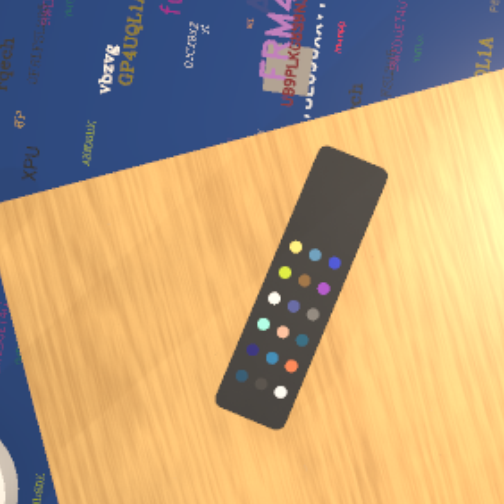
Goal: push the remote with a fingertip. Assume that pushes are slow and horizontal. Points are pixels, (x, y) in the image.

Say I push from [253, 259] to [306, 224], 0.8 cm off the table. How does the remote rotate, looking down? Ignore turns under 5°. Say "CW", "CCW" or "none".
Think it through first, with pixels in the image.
In the image, it goes mostly right.
The center of mass is at [302, 287].
The push's line passes above the center of mass.
Pushing right, above the center of mass, turns it clockwise.
Answer: CW
